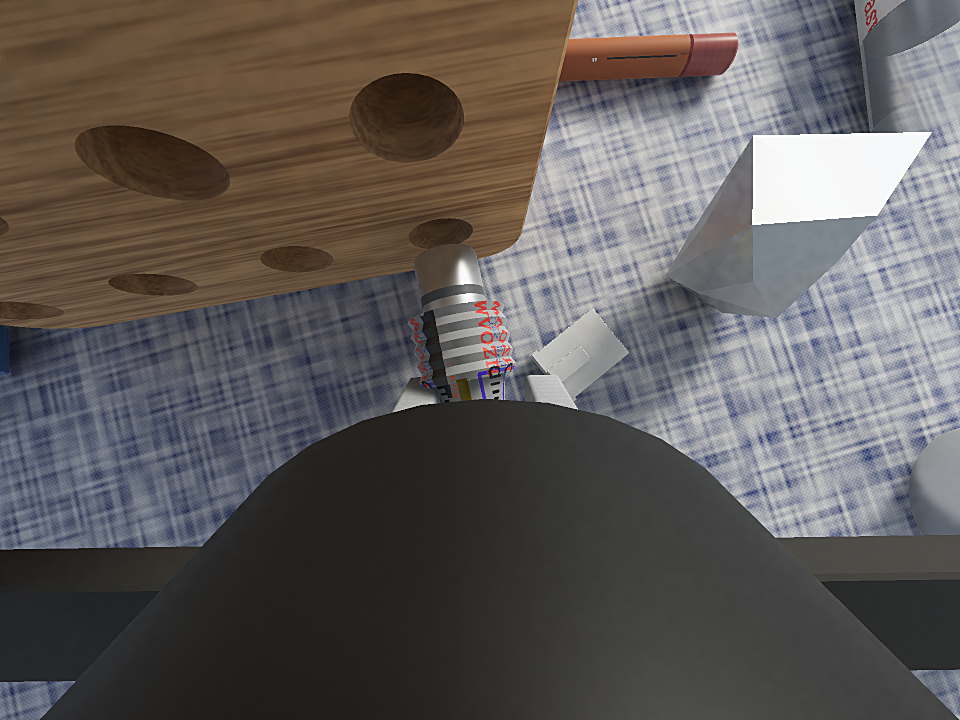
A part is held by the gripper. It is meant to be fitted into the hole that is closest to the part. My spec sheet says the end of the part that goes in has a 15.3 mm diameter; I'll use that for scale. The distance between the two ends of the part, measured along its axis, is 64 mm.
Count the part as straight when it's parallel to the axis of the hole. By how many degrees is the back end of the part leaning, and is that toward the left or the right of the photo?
2°, toward the right.

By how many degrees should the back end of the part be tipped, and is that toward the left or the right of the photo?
2°, toward the left.

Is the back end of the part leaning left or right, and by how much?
Right, 2°

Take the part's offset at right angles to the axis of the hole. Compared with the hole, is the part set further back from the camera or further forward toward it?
Further forward

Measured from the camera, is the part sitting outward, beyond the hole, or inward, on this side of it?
Inward
